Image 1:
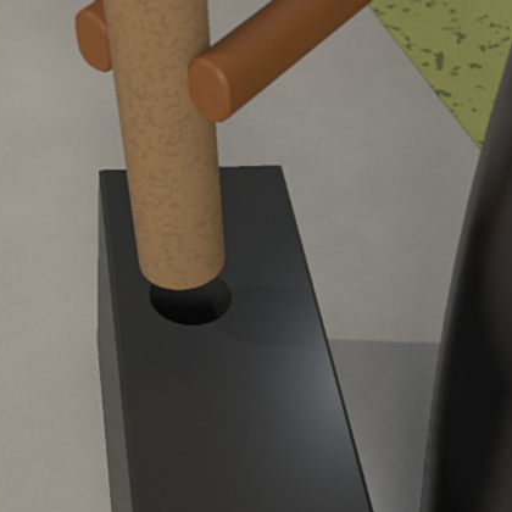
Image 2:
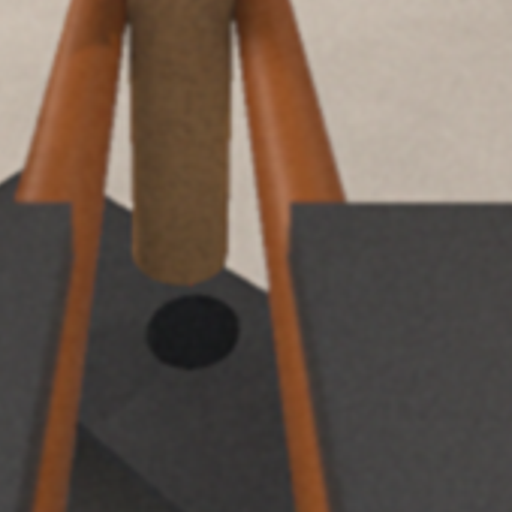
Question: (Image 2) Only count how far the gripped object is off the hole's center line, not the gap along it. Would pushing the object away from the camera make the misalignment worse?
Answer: Yes
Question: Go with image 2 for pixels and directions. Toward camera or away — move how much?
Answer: 4.4 mm toward the camera.
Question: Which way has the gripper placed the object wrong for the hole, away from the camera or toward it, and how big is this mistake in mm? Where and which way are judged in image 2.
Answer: Away from the camera, 4.4 mm.
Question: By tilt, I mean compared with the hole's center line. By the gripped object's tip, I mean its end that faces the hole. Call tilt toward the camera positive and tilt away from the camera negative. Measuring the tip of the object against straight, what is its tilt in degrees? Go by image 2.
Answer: +4°
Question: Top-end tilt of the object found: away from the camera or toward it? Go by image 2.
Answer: The top end is tilted 4° away from the camera.
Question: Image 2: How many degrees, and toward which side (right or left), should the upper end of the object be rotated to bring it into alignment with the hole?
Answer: 6° to the left
